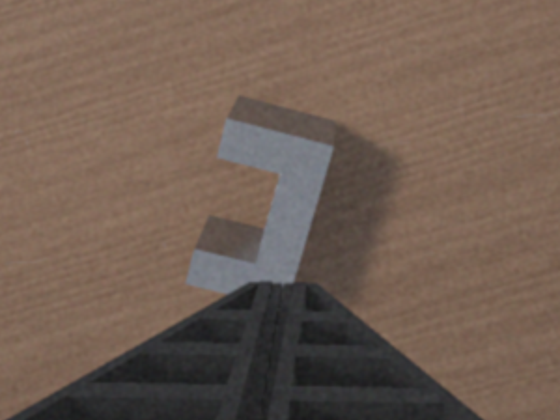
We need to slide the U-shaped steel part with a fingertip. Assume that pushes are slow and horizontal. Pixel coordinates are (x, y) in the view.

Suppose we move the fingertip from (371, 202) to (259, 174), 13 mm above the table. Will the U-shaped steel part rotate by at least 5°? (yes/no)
yes
